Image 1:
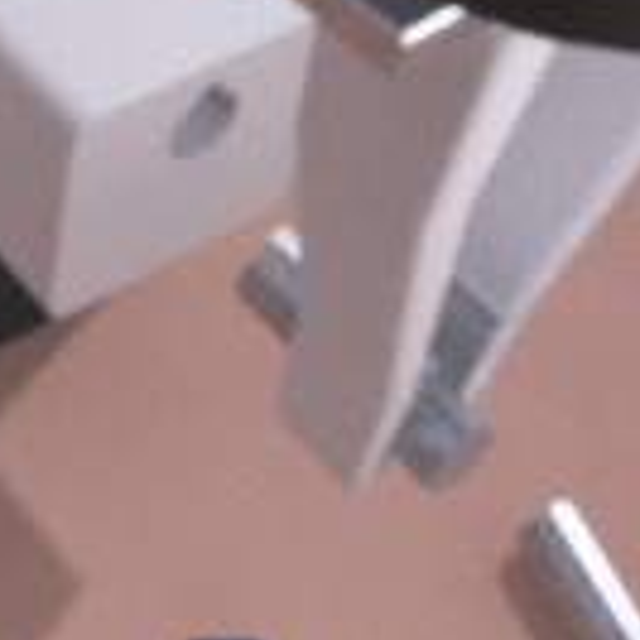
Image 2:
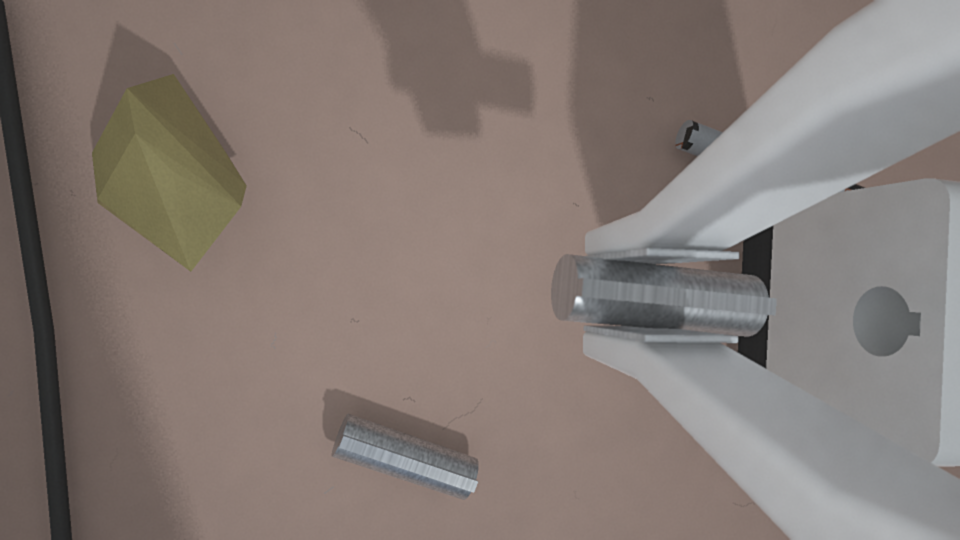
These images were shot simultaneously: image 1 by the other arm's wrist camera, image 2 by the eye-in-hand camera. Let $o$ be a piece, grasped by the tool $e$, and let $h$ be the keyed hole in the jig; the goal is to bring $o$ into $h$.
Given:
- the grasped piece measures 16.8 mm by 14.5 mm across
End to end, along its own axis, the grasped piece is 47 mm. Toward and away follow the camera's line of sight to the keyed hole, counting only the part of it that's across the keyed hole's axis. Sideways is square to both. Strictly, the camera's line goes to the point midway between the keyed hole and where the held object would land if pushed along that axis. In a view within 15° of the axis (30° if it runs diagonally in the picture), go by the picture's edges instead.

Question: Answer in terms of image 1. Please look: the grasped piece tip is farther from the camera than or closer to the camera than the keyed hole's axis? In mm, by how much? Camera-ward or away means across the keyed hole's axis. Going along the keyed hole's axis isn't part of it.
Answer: farther, 10.6 mm

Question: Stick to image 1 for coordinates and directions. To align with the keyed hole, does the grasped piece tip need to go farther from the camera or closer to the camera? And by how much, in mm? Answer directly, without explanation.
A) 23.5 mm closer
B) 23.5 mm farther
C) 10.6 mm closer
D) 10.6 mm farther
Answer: C

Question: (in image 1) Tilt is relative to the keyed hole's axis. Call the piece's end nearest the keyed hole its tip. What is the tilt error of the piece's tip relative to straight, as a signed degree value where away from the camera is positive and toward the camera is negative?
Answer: +3°

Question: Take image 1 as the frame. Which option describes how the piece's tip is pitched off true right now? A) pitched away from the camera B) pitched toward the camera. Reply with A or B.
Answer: A
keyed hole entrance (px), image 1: (203, 125)
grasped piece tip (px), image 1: (268, 268)
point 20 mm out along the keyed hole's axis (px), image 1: (279, 196)
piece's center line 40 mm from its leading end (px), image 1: (430, 430)
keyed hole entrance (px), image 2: (880, 321)
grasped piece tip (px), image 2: (747, 305)
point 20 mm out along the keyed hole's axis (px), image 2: (804, 317)
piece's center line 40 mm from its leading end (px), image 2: (593, 290)
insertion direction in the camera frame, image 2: [0.97, 0.06, 0.24]
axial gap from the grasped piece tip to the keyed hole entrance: 23.4 mm
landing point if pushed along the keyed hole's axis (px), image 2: (831, 310)
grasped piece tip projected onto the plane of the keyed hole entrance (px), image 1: (183, 184)
